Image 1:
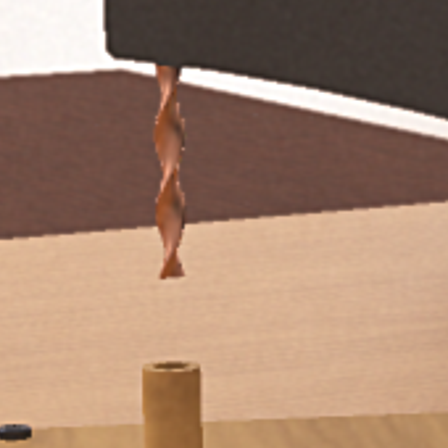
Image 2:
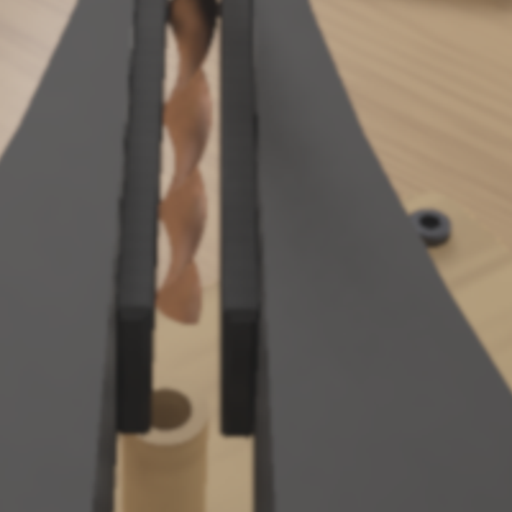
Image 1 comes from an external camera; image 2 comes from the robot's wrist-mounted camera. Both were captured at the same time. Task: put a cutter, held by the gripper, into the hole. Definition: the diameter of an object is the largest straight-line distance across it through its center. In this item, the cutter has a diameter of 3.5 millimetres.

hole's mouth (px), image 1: (171, 366)
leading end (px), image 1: (171, 277)
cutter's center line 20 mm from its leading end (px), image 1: (169, 96)
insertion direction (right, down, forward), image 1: [0.03, 0.97, 0.23]
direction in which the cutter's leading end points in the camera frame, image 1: [0.02, 0.98, 0.21]
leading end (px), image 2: (178, 314)
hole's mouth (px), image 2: (165, 409)
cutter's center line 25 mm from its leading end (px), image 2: (190, 41)
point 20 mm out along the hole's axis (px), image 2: (167, 211)
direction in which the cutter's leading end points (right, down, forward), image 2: [-0.03, 0.86, 0.50]
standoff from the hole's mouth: 9.9 mm
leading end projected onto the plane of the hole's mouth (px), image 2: (176, 408)
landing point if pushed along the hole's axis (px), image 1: (174, 364)

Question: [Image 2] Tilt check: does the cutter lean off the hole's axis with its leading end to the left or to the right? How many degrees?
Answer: left, 1°

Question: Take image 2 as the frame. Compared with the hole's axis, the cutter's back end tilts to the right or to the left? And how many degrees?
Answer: right, 1°
